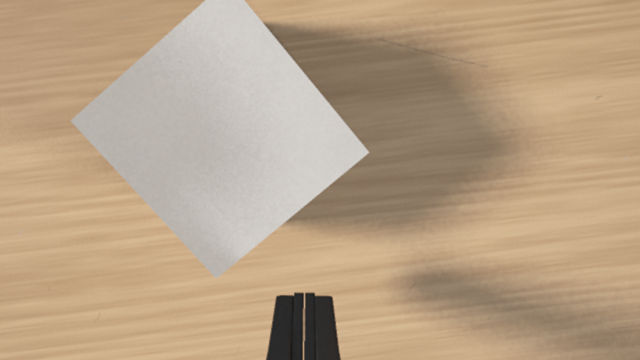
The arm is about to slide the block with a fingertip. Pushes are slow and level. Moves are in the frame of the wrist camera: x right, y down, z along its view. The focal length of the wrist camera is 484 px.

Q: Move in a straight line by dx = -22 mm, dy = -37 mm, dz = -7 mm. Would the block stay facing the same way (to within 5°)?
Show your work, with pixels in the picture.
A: The push goes from [304, 311] to [184, 127].
In the picture, it goes mostly up.
The center of mass is at [238, 129]. Projected to the push's height, it's at [234, 131].
The push's line passes left of the center of mass.
Pushing up, left of the center of mass, turns it clockwise.
Answer: No

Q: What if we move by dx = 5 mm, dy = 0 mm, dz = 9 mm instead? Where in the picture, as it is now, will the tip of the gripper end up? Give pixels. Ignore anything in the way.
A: [329, 300]

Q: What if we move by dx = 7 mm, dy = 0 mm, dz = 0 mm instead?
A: [336, 311]

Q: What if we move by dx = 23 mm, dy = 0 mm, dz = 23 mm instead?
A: [401, 287]
